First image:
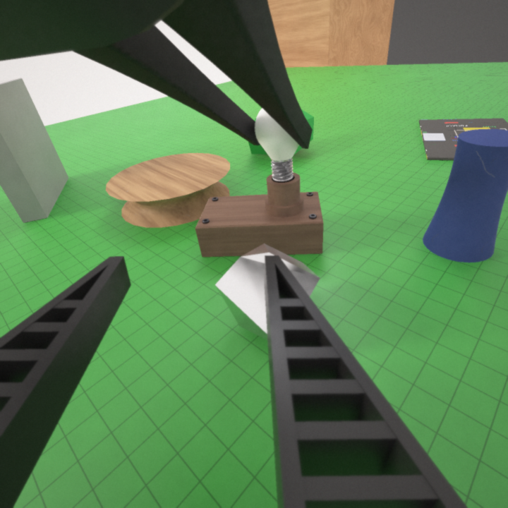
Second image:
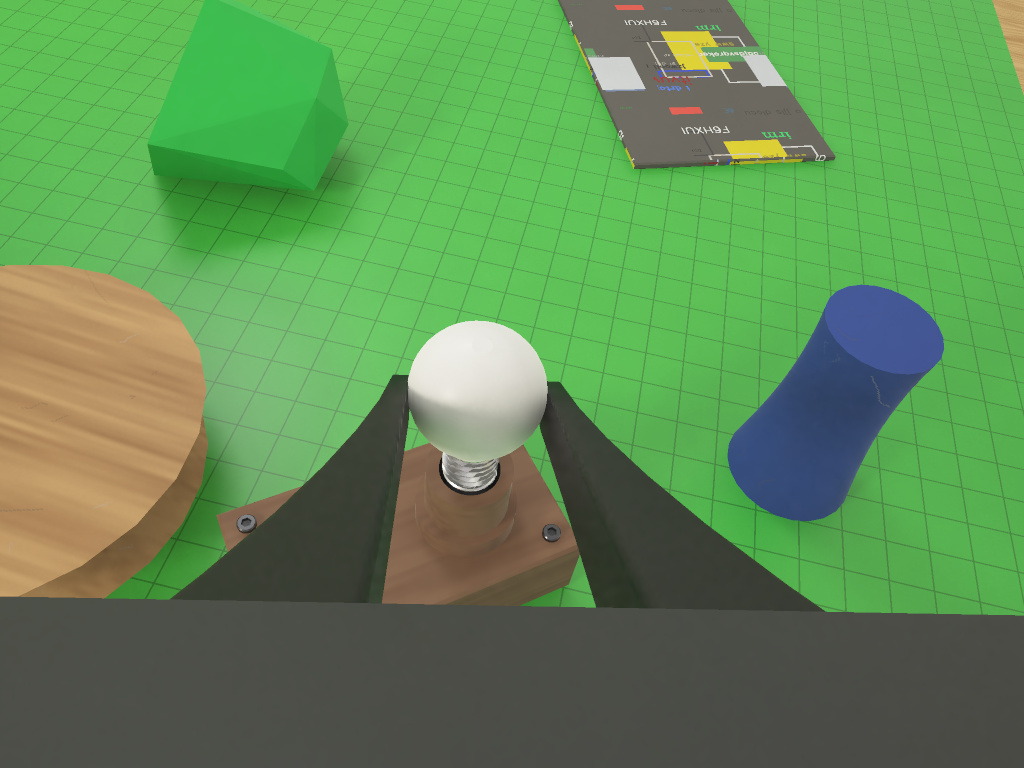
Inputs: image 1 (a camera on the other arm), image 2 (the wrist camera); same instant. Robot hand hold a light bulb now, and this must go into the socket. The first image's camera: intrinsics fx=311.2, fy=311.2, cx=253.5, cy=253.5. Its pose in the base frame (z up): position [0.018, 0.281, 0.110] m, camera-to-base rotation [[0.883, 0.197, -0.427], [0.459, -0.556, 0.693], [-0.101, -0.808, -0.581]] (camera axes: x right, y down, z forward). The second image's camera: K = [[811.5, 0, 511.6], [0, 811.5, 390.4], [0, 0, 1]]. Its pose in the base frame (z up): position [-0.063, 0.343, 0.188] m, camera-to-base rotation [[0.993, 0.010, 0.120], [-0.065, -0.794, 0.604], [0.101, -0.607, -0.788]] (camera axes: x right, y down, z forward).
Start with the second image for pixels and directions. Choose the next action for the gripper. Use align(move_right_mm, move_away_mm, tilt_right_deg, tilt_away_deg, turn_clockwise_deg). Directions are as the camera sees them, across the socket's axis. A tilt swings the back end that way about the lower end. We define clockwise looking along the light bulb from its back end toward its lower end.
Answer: align(0.0, 0.3, 0, 0, 0)
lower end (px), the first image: [282, 177]
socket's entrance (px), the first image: [283, 178]
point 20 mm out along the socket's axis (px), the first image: [281, 142]
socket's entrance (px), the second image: [469, 468]
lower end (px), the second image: [469, 469]
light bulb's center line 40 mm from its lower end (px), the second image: [482, 346]
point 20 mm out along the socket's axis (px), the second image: [476, 413]
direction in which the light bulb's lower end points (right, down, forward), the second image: [-0.10, 0.61, 0.79]
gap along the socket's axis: 0.02 cm
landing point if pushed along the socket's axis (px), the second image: [469, 469]
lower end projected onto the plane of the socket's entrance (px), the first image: [282, 178]
